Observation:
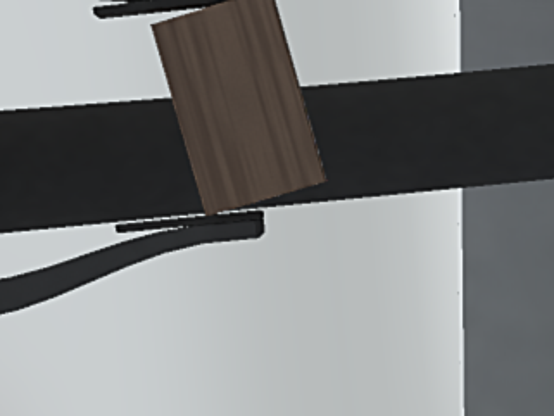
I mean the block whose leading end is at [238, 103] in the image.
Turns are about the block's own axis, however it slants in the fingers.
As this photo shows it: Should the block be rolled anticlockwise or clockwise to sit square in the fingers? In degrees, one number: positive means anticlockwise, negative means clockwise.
-11
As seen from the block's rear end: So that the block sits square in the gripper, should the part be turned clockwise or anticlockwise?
anticlockwise
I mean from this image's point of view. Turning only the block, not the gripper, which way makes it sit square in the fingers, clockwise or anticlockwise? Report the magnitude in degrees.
11 degrees clockwise
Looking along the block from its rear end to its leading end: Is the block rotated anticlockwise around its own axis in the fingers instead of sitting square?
no
